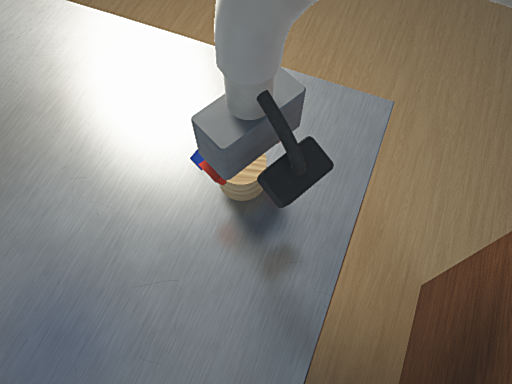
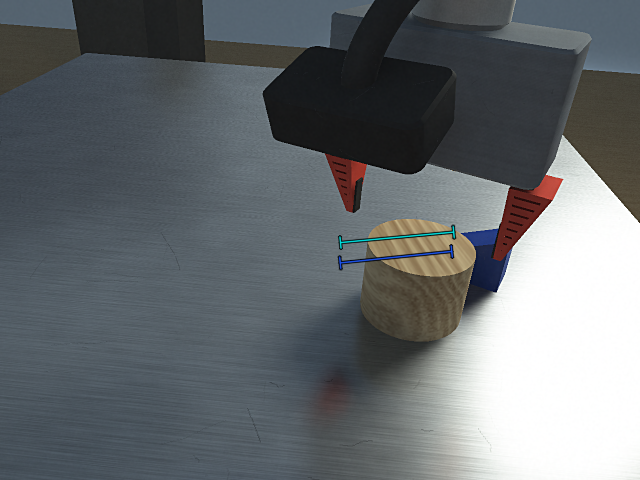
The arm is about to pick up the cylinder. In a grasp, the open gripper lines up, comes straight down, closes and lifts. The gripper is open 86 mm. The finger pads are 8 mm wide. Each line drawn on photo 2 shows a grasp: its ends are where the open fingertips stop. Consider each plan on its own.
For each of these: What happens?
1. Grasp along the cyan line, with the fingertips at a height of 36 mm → It slips out as the fingers close.
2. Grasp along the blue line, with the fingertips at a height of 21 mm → A finger hits the plastic wedge on the way in.
